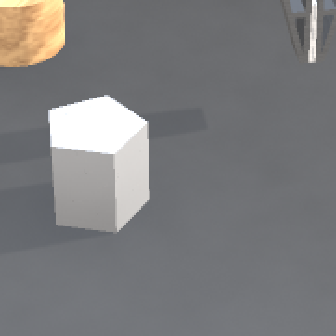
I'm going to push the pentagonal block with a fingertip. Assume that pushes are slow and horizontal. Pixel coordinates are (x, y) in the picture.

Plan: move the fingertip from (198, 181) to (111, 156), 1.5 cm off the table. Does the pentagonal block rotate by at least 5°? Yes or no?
Yes

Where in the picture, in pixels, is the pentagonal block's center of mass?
(95, 164)
